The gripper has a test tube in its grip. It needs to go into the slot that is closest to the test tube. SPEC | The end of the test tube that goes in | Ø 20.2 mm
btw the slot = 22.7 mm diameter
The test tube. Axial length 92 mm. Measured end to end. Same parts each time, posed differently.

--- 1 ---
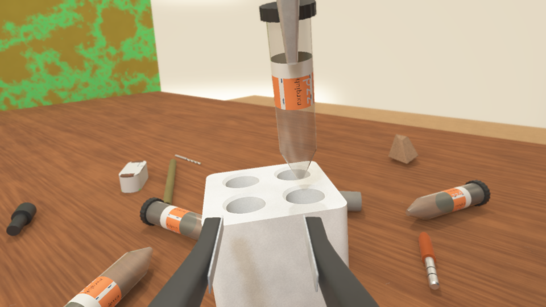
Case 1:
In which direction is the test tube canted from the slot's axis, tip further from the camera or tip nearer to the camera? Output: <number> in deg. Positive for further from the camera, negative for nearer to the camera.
12
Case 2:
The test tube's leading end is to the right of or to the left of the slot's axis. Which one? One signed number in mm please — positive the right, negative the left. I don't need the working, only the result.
-2
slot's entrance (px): [305, 193]

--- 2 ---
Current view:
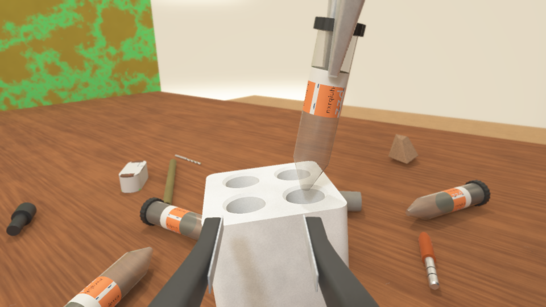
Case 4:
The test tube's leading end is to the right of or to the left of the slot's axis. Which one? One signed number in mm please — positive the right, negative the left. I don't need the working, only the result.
0
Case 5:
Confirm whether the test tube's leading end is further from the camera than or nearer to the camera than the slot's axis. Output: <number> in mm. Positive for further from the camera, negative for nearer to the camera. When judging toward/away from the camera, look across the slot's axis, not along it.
-1
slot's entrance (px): [305, 193]

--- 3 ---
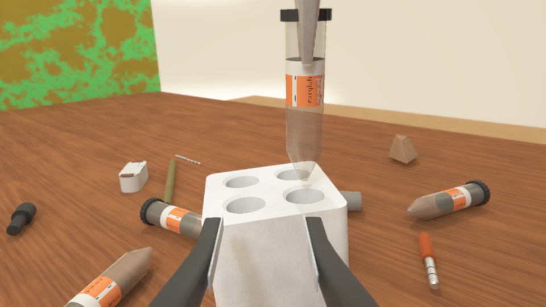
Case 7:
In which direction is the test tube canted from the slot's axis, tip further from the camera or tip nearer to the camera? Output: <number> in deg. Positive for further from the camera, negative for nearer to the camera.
3
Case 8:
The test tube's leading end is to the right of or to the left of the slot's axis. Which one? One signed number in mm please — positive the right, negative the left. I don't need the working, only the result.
0
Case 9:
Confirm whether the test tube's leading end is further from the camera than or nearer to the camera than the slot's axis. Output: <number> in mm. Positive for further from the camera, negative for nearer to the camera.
3
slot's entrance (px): [305, 193]

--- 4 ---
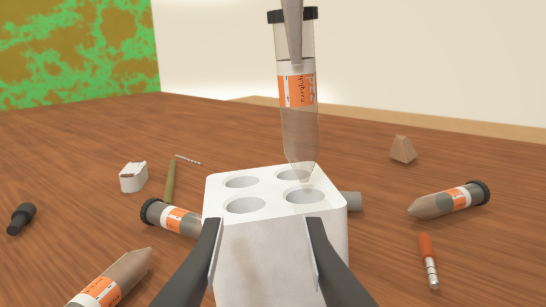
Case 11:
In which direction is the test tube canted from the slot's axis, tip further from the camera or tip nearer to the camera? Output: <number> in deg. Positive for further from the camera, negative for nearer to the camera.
0
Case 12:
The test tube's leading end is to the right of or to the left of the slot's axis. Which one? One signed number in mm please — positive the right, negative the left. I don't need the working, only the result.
0
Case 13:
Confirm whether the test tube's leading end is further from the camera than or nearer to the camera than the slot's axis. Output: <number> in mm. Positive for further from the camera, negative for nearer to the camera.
0
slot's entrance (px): [305, 193]

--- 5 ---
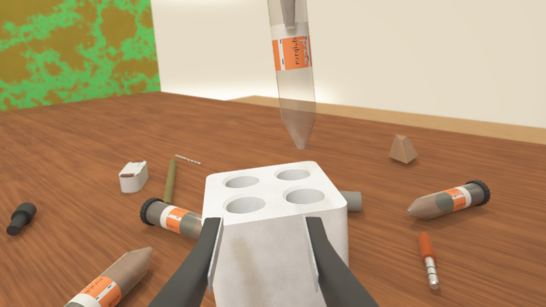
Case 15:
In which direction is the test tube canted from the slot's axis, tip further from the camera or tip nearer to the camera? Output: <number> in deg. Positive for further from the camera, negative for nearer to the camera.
-3
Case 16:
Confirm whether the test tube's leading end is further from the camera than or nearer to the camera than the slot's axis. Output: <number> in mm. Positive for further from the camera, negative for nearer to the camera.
9
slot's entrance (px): [305, 193]

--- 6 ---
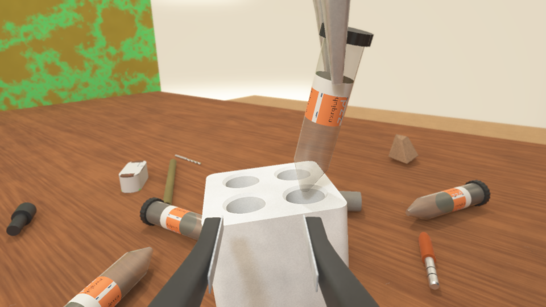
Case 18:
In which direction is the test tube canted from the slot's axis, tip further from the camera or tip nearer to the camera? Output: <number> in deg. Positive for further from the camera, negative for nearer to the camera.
7
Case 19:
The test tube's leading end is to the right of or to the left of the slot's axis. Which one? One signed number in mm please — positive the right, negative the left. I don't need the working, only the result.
0
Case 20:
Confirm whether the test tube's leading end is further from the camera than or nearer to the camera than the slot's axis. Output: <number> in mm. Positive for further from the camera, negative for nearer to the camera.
3
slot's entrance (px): [305, 193]

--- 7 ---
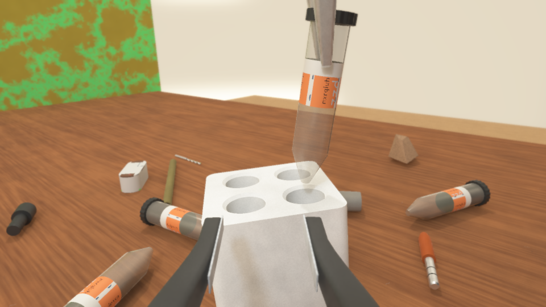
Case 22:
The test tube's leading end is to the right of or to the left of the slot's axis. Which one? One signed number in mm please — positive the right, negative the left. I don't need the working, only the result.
1
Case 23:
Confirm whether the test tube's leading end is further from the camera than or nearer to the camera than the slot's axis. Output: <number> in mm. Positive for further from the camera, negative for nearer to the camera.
1
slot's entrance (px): [305, 193]

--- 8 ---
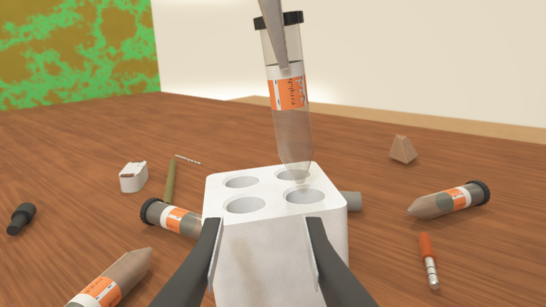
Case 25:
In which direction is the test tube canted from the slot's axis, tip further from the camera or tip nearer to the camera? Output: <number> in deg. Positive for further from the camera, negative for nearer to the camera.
0
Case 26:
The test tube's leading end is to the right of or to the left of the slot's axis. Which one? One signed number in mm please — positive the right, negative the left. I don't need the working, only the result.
-2
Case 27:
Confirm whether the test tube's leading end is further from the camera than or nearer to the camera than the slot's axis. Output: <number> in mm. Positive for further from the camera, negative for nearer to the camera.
2
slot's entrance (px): [305, 193]
